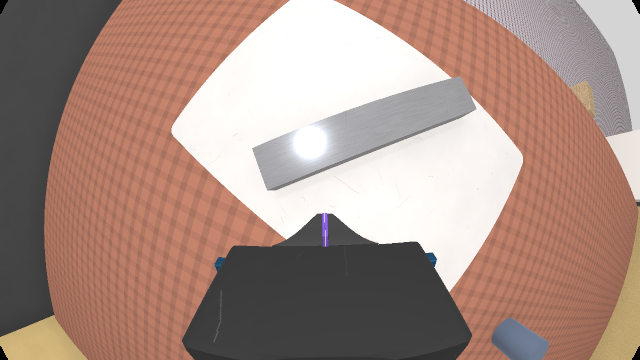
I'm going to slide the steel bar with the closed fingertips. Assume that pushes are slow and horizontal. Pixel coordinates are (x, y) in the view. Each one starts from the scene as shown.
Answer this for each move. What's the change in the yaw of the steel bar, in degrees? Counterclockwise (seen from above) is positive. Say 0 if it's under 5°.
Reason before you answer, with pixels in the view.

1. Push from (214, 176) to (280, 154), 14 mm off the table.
Center of mass: (375, 127)
The line of the push goes through the center of mass.
That leaves almost no lever to turn it.
Answer: 0

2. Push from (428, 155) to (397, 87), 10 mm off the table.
Center of mass: (375, 127)
Looking along the push, its line passes 34 mm right of the center of mass.
Pushing on the right turns it counterclockwise.
Answer: 28

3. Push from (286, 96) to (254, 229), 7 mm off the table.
Center of mass: (375, 127)
Looking along the push, its line passes 73 mm right of the center of mass.
Pushing on the right turns it counterclockwise.
Answer: 21

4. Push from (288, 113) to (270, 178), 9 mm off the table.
Center of mass: (375, 127)
Looking along the push, its line passes 66 mm right of the center of mass.
Pushing on the right turns it counterclockwise.
Answer: 19

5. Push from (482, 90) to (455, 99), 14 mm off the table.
Center of mass: (375, 127)
The line of the push goes through the center of mass.
That leaves almost no lever to turn it.
Answer: 0

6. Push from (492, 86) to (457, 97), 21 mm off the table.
Center of mass: (375, 127)
The line of the push goes through the center of mass.
That leaves almost no lever to turn it.
Answer: 0
